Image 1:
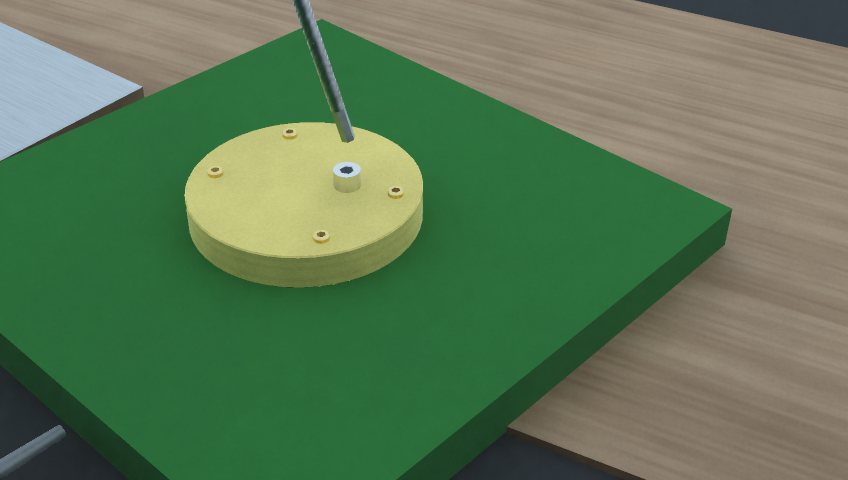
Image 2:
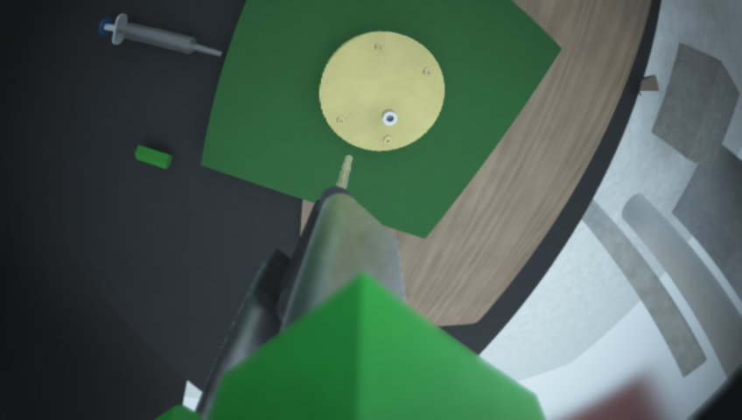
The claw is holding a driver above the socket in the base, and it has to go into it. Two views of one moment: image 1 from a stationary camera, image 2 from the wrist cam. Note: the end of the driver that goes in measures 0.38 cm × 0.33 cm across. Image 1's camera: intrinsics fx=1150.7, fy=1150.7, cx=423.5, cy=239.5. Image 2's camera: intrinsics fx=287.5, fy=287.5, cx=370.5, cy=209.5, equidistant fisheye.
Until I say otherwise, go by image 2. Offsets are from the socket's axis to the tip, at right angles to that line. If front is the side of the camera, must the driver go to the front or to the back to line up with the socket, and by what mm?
To the front, 4.0 mm.
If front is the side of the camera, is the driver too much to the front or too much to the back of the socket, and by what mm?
Too much to the back, 4.0 mm.
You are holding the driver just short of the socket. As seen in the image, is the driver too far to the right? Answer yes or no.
No
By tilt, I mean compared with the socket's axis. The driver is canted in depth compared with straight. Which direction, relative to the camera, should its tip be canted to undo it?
Toward the camera
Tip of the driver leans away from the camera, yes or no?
Yes
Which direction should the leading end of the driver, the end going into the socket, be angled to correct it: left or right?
left
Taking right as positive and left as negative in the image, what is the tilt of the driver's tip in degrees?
2.6°
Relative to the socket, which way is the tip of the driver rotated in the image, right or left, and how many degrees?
Right, 2.6 degrees
